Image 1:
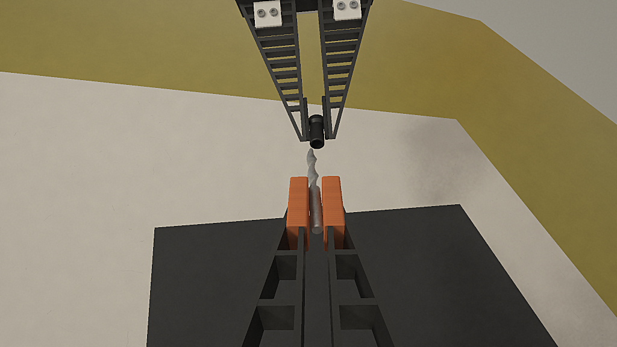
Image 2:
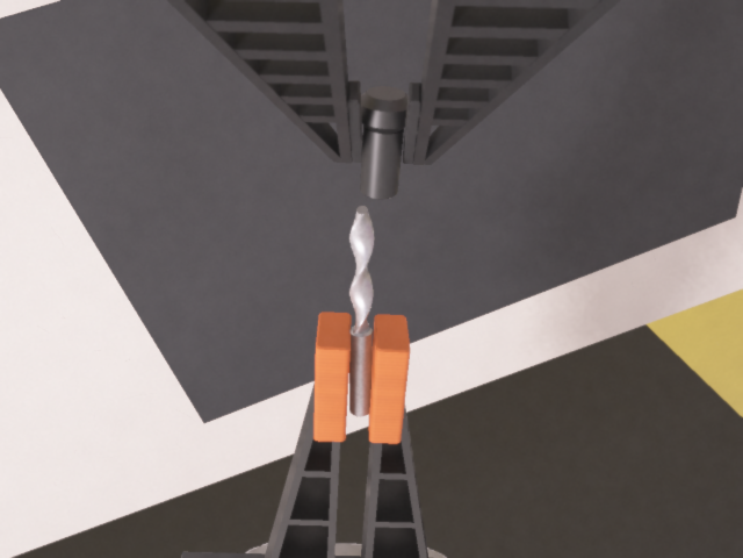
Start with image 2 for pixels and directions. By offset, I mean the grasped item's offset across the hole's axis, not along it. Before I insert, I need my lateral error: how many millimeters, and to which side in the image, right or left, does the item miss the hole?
3.8 mm, left
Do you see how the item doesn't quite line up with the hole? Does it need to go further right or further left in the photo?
It needs to go further right.
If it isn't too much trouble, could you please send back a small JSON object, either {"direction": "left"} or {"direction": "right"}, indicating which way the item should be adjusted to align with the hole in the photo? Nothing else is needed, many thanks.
{"direction": "right"}
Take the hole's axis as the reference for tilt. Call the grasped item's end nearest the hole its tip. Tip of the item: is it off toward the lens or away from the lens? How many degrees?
Away from the lens, 10°
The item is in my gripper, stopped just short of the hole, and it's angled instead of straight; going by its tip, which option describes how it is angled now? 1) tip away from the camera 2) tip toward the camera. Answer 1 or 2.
1
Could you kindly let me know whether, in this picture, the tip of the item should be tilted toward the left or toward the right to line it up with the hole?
The tip should be tilted toward the right.
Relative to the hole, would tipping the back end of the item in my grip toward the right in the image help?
No
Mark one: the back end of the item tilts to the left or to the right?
right
